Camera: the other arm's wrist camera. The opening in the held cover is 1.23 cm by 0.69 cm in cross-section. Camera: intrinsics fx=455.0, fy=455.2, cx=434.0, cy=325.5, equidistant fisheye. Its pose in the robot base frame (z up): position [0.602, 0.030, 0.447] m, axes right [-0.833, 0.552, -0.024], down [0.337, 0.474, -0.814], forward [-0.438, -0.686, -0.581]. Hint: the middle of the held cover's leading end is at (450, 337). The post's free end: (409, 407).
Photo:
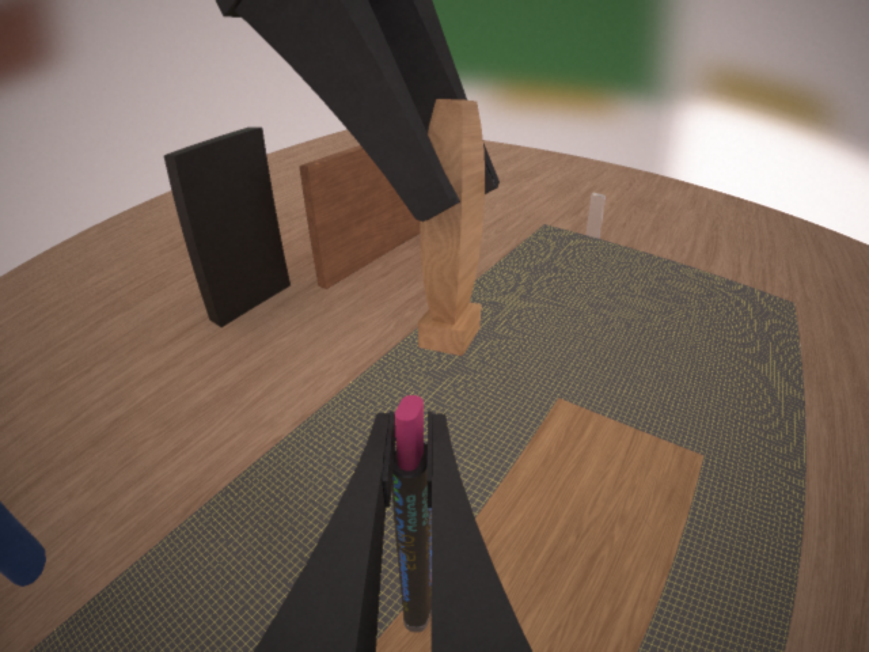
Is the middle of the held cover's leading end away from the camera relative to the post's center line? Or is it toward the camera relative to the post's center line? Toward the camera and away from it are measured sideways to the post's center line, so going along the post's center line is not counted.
Away
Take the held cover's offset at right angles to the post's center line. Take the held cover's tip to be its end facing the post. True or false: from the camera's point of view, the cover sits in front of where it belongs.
False
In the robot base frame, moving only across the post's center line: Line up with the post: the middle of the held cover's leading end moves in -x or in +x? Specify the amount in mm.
27.2 mm +x
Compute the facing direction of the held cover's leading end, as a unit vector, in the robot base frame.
[0.11, 0.09, -0.99]
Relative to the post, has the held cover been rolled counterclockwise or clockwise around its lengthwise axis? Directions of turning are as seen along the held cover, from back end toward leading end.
Clockwise
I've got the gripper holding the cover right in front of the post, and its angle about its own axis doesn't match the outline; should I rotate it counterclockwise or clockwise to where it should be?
Rotate it 6° counterclockwise.
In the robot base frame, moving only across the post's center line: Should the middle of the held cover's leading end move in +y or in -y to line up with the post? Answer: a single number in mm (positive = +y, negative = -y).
+20.1
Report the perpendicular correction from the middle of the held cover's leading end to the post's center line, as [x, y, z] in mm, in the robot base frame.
[27.2, 20.1, 4.9]
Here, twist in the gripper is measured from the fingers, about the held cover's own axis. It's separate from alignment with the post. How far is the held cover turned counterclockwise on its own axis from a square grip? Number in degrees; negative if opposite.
+8
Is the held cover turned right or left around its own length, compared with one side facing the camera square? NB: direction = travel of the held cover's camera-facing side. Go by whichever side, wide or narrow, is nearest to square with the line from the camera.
Left
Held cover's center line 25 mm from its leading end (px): (452, 263)
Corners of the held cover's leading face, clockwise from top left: (439, 320), (480, 327), (462, 356), (416, 347)
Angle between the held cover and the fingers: 33°
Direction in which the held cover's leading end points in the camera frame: [-0.02, 0.89, 0.46]
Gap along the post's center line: 3.7 mm
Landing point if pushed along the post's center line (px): (449, 347)
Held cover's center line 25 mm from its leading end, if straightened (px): (451, 263)
